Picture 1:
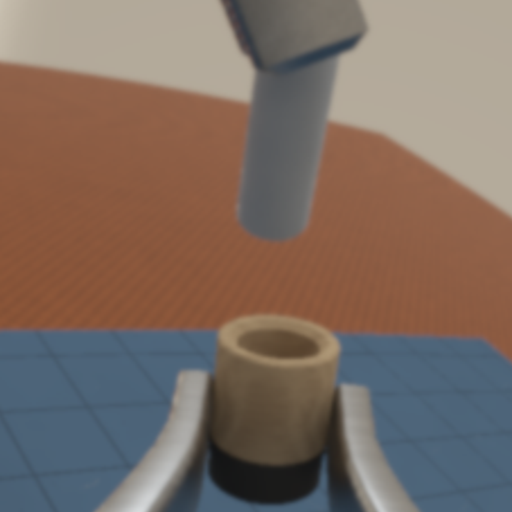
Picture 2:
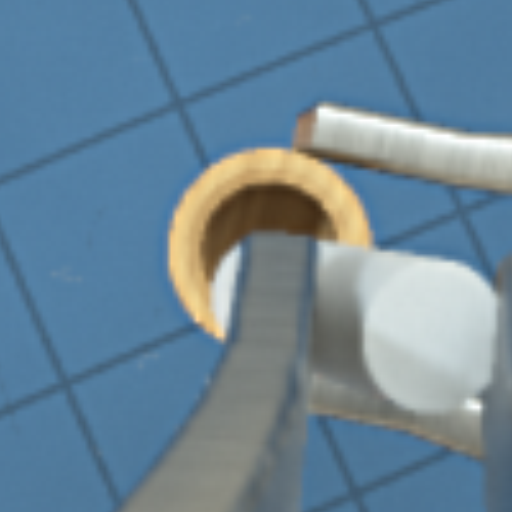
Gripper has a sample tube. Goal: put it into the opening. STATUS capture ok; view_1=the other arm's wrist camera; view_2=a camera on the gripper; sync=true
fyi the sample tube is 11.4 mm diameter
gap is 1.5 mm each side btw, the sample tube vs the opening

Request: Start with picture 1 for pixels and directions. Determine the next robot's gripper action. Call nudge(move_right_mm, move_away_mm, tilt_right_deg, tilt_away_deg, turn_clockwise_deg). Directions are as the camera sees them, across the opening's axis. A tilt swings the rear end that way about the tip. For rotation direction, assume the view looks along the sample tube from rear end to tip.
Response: nudge(3.4, 1.5, -2, 20, 0)
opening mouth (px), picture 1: (279, 338)
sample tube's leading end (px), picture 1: (271, 221)
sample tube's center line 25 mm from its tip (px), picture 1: (293, 85)
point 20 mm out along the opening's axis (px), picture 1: (292, 226)
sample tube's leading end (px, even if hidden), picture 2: (268, 294)
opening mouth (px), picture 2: (269, 250)
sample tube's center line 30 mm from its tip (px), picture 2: (387, 324)
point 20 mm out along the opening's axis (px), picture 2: (260, 255)
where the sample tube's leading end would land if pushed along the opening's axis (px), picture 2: (276, 286)
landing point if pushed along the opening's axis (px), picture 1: (258, 339)
